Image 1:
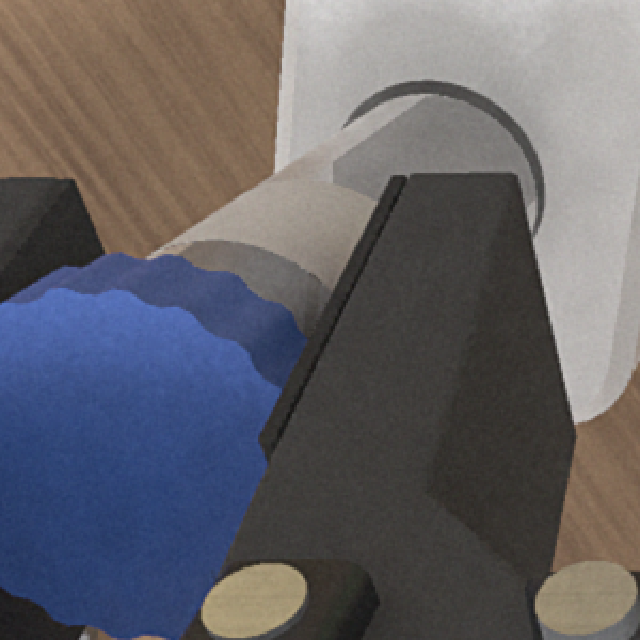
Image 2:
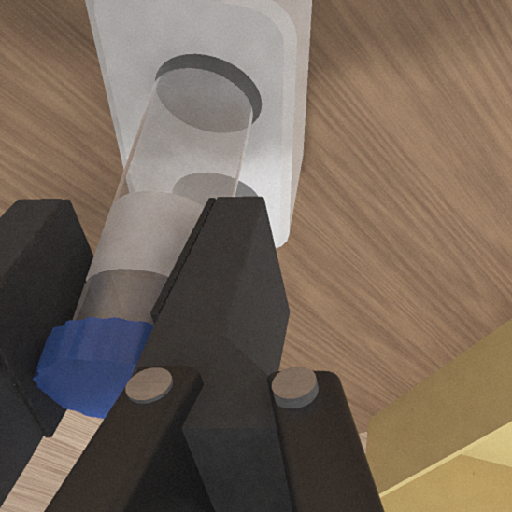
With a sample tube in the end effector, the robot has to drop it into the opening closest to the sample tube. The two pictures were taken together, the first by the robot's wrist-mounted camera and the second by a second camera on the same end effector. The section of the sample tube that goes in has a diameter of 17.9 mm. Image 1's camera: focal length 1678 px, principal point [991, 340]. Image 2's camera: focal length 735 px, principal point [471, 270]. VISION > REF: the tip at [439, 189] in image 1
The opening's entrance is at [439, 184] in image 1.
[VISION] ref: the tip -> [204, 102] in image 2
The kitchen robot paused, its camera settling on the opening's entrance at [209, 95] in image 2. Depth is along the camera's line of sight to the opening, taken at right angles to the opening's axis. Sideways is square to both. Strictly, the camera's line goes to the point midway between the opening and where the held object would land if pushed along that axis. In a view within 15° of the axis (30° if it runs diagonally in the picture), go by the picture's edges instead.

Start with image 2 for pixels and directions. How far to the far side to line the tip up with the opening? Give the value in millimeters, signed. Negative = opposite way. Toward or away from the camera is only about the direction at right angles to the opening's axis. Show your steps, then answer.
Image 2: tip at [204, 102], opening at [209, 95]
Image 1: tip at [439, 189], opening at [439, 184]
Let g be the gap along the axis, d the offset away from image 2's camera, and s the offset to the right in image 2
s ≈ -0.5 mm
In image 2 it looks 1.5 mm out along the axis: 0.7 g + 0.71 d = 1.5
In image 1 it looks 0.3 mm out along the axis: 0.42 g - 0.85 d + 0.32 s = 0.3
Solving: g = 1.8 mm, d = 0.3 mm
Answer: -0.3
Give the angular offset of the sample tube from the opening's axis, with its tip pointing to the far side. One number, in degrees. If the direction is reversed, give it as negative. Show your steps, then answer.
If it were straight, the sample tube would be seen about 45° from end-on
It's seen about 47° from end-on
Its tail end leans 47 - 45 = 2° to the far side, so its tip points to the near side
Answer: -2
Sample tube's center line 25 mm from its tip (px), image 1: [337, 280]
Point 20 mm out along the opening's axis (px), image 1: [361, 258]
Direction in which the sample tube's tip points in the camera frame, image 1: [0.00, -0.36, 0.93]
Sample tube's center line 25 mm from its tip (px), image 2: [174, 208]
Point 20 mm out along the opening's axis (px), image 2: [185, 175]
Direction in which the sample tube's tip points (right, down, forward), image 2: [0.00, -0.83, 0.55]
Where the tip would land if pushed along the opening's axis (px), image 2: [206, 95]
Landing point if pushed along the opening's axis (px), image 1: [445, 183]
